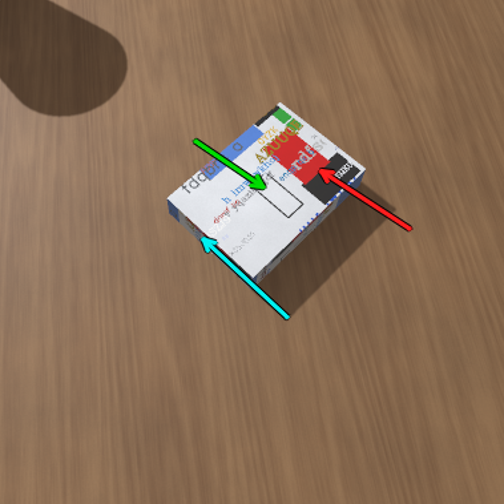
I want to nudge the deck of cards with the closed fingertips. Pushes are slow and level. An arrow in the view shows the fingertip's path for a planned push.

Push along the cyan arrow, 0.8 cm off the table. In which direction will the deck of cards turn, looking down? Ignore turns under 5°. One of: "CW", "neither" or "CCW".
CW
